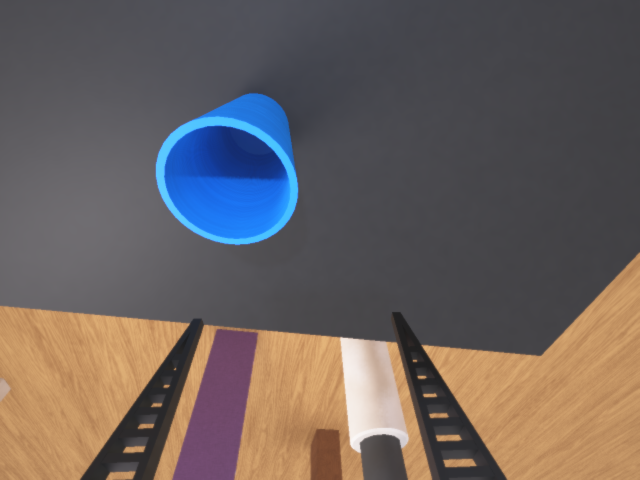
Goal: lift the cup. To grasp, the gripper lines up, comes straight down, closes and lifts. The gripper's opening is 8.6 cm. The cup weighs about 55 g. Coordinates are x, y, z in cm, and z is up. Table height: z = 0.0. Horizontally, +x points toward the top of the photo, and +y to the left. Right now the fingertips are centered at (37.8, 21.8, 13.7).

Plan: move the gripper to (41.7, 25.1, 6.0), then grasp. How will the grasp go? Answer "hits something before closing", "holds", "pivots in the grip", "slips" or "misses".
holds

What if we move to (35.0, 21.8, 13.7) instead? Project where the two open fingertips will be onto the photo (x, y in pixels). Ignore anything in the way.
(215, 359) and (384, 353)

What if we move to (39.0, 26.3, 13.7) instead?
(93, 306) and (292, 300)
